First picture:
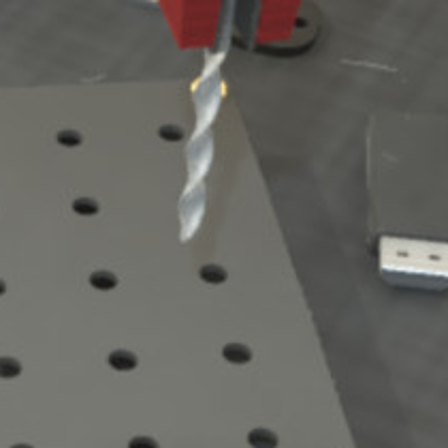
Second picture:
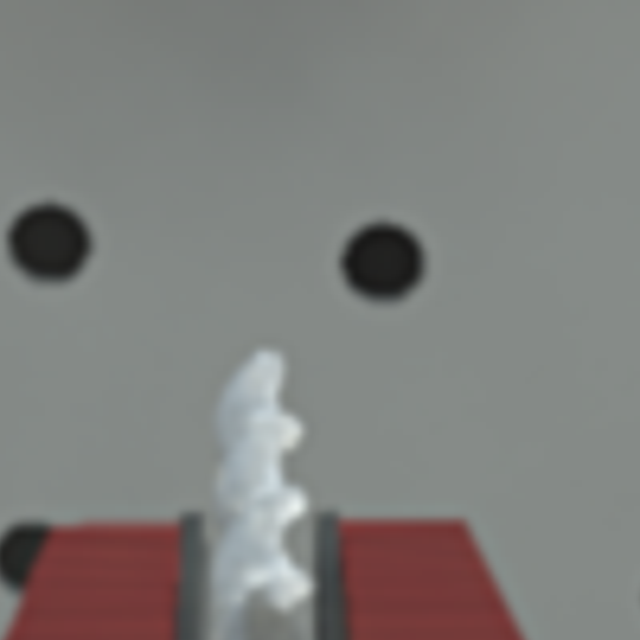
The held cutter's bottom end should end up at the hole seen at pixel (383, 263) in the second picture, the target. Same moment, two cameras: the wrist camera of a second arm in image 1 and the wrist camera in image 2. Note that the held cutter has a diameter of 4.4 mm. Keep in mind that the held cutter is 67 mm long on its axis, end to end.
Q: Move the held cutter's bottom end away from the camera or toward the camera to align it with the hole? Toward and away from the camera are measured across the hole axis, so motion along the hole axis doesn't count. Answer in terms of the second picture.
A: away
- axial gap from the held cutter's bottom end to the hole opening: 29.3 mm
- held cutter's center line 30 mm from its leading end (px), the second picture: (260, 591)
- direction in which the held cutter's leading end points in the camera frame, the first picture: [-0.03, 0.72, 0.70]
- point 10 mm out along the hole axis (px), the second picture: (390, 310)
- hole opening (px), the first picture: (122, 360)
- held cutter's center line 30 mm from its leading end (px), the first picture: (208, 84)
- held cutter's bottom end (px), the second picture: (256, 387)
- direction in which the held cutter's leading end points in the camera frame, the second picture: [-0.01, -0.23, 0.97]
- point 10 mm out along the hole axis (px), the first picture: (127, 318)
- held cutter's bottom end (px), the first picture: (187, 233)
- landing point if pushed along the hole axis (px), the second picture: (254, 240)
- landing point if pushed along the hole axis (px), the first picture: (168, 361)
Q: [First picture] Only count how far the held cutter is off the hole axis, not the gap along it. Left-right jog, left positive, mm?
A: 7.8 mm
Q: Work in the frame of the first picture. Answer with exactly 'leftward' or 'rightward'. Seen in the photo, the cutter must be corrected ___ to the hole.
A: leftward
